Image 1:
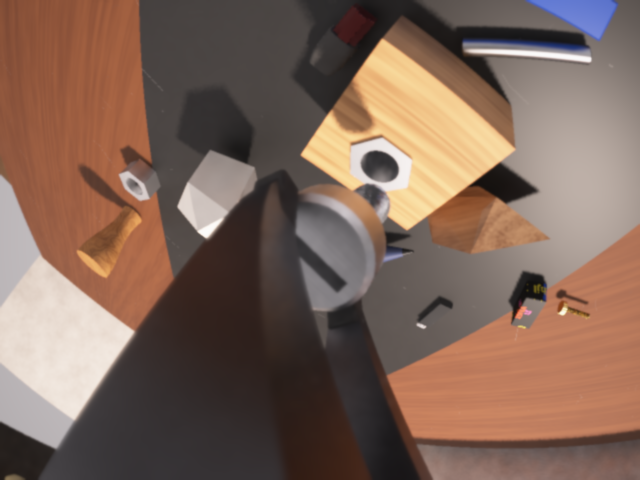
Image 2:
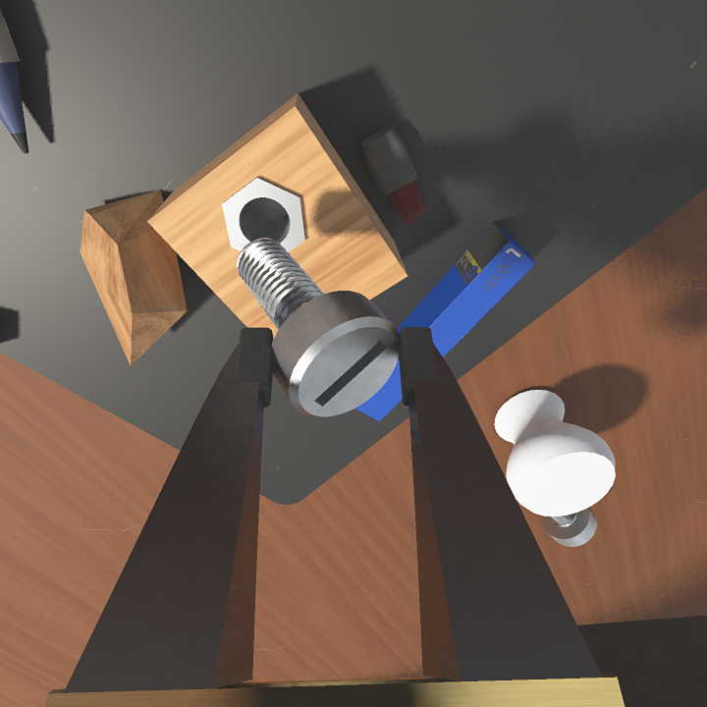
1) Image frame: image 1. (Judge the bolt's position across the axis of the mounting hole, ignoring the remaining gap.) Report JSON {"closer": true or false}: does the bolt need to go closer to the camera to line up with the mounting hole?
{"closer": false}

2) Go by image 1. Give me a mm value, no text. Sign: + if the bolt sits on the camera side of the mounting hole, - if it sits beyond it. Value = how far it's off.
2

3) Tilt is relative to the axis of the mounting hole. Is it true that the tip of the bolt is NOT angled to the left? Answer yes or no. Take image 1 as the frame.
yes

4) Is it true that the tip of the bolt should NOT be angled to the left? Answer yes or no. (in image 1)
no

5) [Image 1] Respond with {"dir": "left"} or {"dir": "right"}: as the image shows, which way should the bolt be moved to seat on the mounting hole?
{"dir": "left"}

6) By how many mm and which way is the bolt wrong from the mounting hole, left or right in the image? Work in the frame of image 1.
2 mm right

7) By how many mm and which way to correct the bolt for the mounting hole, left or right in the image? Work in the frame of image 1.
2 mm left

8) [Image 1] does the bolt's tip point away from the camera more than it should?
yes
